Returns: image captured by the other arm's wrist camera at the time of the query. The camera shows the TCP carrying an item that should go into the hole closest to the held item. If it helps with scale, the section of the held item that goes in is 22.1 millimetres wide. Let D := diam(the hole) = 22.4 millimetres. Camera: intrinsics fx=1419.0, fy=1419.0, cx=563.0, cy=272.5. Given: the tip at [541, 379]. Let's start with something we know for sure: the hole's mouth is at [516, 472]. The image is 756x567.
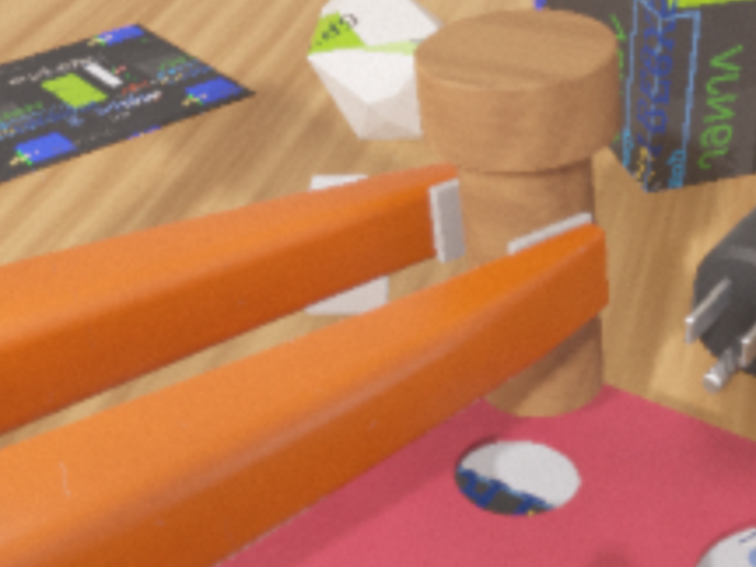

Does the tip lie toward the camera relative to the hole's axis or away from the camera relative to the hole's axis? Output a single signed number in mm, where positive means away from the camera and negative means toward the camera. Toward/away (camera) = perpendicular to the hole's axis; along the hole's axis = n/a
10.3
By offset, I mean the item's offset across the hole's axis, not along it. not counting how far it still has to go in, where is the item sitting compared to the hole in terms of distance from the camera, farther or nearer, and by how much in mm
farther, 10.3 mm
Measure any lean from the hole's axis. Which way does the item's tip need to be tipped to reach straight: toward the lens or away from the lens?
Away from the lens, by 2.3°.
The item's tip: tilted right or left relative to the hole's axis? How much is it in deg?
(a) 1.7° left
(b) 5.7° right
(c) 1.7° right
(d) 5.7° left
b
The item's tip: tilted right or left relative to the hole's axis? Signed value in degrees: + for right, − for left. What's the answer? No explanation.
5.7
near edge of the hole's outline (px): [514, 516]
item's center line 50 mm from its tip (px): [521, 124]
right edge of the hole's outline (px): [579, 474]
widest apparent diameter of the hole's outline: 126 px
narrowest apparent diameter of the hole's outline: 84 px
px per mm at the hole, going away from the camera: 3.8
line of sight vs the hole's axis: 48.3°
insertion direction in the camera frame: [-0.04, 0.83, 0.55]
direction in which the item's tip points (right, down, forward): [0.06, 0.85, 0.52]
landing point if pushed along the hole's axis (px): [539, 435]
